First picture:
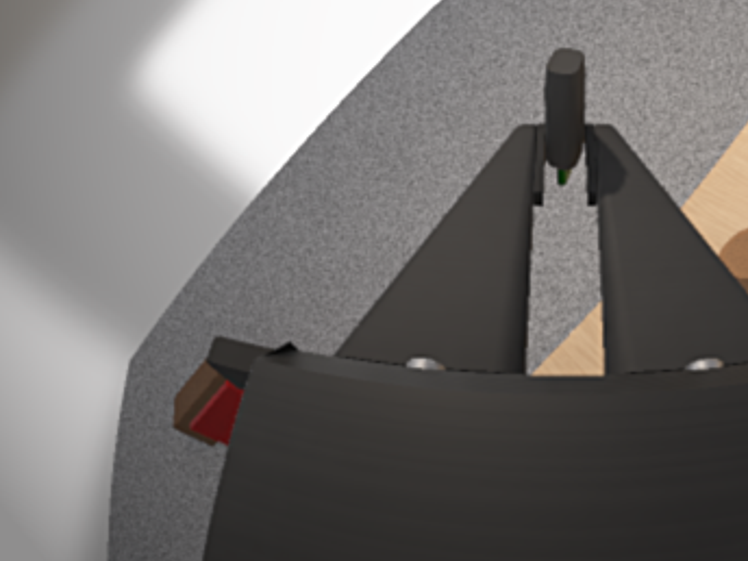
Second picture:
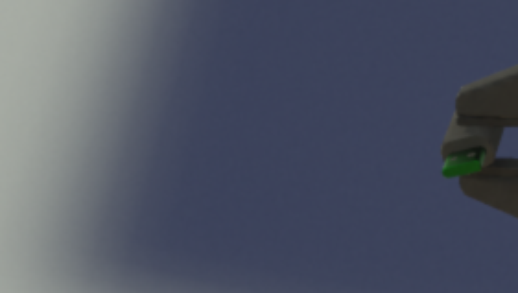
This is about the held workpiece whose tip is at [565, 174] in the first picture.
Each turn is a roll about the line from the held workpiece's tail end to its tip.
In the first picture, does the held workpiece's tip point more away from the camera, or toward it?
Away

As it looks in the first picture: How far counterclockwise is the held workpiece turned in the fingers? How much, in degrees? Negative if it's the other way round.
-16

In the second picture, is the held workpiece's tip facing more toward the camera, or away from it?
Toward
